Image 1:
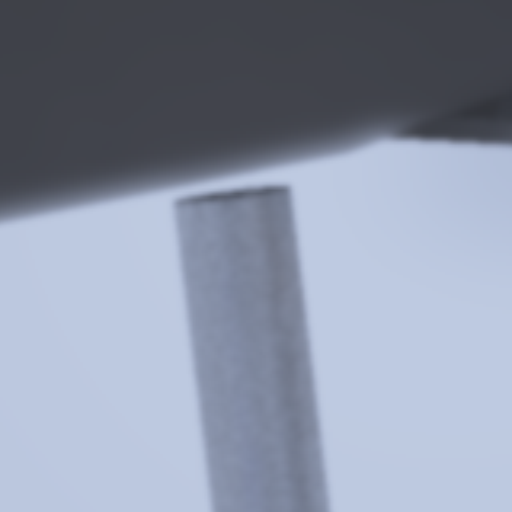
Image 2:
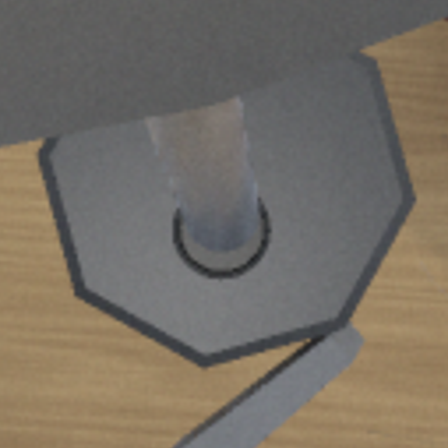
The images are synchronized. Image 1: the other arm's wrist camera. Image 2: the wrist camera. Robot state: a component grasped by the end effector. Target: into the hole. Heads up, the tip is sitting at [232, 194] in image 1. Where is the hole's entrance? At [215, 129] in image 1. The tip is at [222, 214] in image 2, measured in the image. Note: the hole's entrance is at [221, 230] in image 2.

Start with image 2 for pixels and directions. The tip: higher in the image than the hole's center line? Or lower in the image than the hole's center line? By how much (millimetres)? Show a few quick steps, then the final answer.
Tip at [222, 214], hole at [221, 230]
Gap along the axis ≈ 5.3 mm
Pushed straight in, it lands at [222, 214]
Its miss has a component of 15.4 px toward the top of the picture
Scale that way ≈ 7.53 px/mm
Offset = 15.4 / 7.53 = 2.0 mm
Final answer: 2.0 mm higher
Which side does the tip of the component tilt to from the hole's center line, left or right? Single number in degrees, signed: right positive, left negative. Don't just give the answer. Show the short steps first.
Tip at [222, 214]
50 mm back along its center line: [198, 130]
If it were straight, that would be at [220, 214]
The difference has a component of 22.0 px left
At about 9.43 px/mm, that's 22.0 / 9.43 = 2.3 mm
Its back end leans asin(2.3 / 50) = 3° that way, so its tip points right
Final answer: 3
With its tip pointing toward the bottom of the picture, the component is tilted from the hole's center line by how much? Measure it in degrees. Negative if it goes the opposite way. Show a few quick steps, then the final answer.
Tip at [222, 214]
50 mm back along its center line: [198, 130]
If it were straight, that would be at [220, 214]
The difference has a component of 84.3 px toward the top of the picture
At about 9.42 px/mm, that's 84.3 / 9.42 = 8.9 mm
Its back end leans asin(8.9 / 50) = 10° that way, so its tip points toward the bottom of the picture
Final answer: 10
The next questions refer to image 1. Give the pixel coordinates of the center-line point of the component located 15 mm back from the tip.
[254, 370]
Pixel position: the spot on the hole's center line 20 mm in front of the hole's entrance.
[201, 370]
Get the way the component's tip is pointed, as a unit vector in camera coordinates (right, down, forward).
[-0.12, -0.99, -0.06]
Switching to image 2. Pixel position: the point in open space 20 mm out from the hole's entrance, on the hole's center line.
[220, 231]
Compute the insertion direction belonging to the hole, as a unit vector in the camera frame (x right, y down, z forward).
[-0.04, 0.06, 1.00]
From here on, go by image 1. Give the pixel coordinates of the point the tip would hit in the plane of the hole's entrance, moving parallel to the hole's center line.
[235, 130]
